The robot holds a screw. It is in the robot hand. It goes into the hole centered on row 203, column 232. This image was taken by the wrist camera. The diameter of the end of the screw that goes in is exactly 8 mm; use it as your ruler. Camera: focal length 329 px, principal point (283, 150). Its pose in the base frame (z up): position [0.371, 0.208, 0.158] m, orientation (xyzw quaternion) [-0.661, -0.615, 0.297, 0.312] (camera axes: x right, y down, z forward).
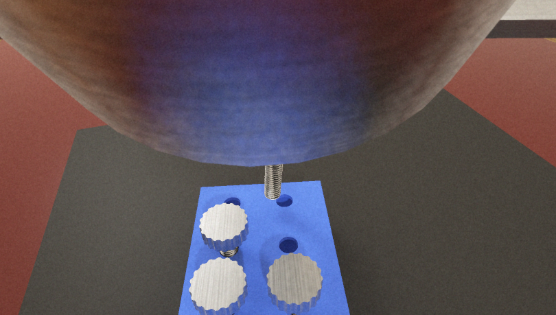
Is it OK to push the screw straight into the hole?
Not yet. Tilt the screw's top 4° left, pivoting on its bottom. Move the screw 20.0 mm left and 3.8 mm away from the camera. Then slide it straight in.
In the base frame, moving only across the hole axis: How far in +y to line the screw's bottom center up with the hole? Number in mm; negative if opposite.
-20.2
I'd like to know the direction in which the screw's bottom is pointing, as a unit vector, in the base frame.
[0.01, -0.07, -1.00]
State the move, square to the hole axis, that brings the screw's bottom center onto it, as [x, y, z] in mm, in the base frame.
[-2.1, -20.2, 0.0]
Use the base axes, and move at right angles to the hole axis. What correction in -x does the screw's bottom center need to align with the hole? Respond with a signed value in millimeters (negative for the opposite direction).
2.1
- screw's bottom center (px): (272, 194)
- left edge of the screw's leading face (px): (264, 194)
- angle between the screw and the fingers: 31°
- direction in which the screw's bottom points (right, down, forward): [-0.06, 0.79, 0.62]
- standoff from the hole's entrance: 7.2 mm
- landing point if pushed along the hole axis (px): (272, 204)
